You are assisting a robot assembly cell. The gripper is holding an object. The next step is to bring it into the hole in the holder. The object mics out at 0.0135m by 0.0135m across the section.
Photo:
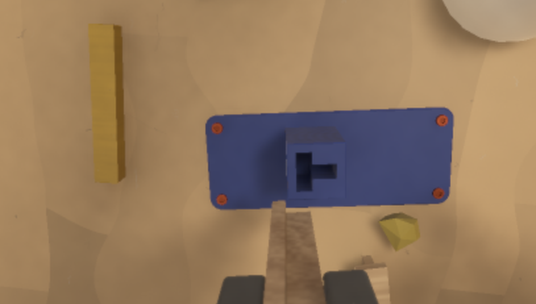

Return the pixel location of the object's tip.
[292, 217]
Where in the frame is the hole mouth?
[316, 171]
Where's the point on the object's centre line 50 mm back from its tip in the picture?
[295, 280]
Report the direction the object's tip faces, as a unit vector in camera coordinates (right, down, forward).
[0.04, -0.21, 0.98]
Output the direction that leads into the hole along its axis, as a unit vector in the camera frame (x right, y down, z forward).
[0.03, -0.24, 0.97]
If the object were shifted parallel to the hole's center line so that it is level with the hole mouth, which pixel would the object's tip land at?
[291, 213]
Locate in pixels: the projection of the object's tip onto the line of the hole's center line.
[317, 175]
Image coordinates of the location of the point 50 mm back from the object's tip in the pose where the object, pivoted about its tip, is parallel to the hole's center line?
[297, 286]
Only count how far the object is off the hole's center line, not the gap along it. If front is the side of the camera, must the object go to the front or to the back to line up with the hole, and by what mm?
To the front, 14 mm.
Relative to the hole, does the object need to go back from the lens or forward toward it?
Forward toward the lens, 14 mm.
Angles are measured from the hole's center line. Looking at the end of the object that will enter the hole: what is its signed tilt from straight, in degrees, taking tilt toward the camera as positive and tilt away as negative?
-2°
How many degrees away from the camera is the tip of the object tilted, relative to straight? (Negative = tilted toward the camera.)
2°
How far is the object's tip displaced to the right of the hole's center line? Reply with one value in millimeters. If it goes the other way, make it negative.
-11
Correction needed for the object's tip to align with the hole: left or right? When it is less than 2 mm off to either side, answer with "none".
Right
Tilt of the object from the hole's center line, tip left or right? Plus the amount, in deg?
0 deg
